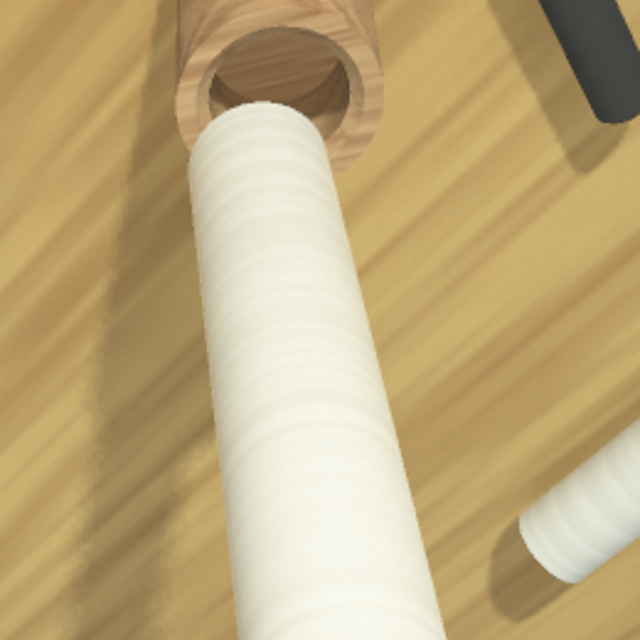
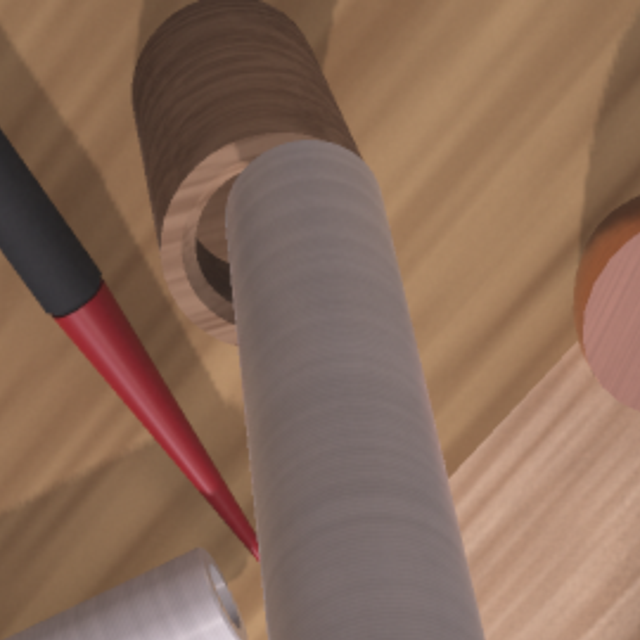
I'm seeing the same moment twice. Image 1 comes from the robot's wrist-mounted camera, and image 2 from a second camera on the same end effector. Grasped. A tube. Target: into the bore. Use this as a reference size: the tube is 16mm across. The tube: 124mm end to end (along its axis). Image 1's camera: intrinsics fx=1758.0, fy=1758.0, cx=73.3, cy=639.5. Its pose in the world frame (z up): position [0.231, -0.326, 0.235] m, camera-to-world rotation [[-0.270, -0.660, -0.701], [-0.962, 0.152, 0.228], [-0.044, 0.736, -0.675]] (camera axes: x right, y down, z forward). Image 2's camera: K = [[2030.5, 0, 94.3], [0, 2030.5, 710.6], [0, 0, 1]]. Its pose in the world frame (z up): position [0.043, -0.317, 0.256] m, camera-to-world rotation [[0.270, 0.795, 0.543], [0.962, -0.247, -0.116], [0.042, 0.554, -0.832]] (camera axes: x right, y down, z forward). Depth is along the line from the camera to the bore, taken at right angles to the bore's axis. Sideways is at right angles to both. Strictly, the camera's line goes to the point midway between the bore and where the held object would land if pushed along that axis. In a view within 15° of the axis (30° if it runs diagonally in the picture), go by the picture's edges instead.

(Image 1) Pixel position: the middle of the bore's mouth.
(279, 104)
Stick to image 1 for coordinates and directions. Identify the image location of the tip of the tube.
(257, 168)
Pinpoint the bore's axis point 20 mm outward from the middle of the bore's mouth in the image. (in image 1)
(286, 204)
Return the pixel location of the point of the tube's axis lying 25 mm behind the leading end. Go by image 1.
(276, 276)
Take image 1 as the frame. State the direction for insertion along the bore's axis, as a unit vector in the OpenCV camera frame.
[0.04, -0.74, 0.68]
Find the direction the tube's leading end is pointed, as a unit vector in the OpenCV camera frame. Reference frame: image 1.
[0.00, -0.65, 0.76]
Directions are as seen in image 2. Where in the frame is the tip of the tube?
(304, 214)
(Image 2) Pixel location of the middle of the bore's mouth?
(273, 244)
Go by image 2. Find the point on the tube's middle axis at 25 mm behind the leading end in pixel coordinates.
(325, 340)
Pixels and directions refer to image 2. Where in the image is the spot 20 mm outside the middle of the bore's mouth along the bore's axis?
(297, 319)
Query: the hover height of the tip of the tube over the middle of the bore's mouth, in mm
5.2
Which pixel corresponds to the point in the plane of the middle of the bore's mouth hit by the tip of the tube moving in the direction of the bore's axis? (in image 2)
(297, 196)
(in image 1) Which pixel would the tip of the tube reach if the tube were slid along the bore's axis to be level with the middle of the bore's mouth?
(256, 144)
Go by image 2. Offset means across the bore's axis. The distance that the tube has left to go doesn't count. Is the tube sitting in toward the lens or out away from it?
in
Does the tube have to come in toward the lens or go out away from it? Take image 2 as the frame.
out
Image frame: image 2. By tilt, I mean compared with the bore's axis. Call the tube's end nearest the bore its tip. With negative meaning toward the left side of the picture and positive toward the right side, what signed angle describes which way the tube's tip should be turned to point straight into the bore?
-5°
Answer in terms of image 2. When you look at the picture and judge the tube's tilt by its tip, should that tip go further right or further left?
The tip should go further left.
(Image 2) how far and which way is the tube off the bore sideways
3.9 mm right
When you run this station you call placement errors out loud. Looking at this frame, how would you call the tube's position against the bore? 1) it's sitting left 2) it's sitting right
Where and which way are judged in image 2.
2
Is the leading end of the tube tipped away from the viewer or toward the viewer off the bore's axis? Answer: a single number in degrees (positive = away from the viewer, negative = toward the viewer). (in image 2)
-6
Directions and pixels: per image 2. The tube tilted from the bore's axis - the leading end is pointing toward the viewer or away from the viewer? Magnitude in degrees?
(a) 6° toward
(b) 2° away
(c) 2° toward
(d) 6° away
a
